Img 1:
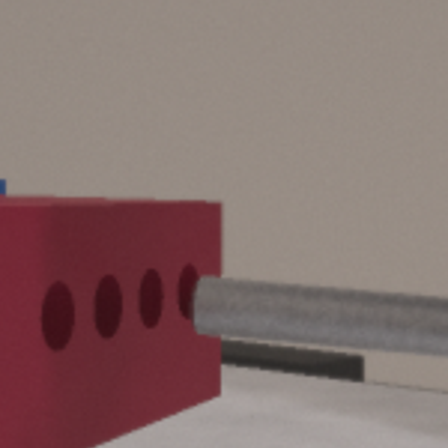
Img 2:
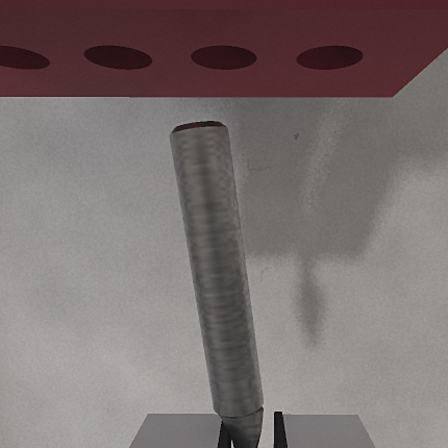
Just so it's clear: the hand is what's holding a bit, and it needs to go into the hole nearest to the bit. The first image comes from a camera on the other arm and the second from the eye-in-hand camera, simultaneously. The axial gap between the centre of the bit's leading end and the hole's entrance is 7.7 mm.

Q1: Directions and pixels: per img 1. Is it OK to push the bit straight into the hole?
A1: No. Tilt the bit's tail end 2° toward the top of the picture and 8° nearer to the camera, pivoting on its leading end. Shift the bit 0.003 m further from the camera. Then slide it straight in.
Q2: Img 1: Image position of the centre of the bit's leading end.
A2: (196, 304)
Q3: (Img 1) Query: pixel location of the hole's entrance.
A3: (151, 298)
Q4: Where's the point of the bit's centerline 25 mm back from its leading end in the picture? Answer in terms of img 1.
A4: (388, 322)
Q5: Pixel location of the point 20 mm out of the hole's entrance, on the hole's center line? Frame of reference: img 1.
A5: (294, 306)
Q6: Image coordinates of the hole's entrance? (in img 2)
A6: (223, 58)
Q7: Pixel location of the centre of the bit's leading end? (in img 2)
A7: (197, 126)
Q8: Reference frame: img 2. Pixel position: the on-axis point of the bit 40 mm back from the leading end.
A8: (239, 412)
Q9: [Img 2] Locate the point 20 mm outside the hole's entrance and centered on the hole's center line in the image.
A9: (225, 225)
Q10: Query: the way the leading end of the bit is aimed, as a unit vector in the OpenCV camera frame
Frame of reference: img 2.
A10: [-0.13, -0.96, -0.25]
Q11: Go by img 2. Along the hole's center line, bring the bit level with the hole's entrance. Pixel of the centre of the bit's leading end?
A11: (196, 58)
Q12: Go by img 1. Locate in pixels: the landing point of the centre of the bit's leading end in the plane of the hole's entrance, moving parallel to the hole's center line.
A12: (140, 301)
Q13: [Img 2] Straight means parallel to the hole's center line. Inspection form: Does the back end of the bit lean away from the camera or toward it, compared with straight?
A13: The back end leans 2° away from the camera.
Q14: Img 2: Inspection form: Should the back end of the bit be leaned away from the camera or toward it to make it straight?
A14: The back end should be leaned 2° toward the camera.
